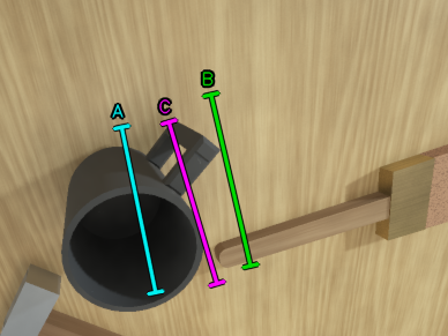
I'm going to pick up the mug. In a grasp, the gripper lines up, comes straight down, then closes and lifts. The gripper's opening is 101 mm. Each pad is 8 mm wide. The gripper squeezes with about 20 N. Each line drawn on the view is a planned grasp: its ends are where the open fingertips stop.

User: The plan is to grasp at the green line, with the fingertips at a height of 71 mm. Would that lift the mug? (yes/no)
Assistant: no
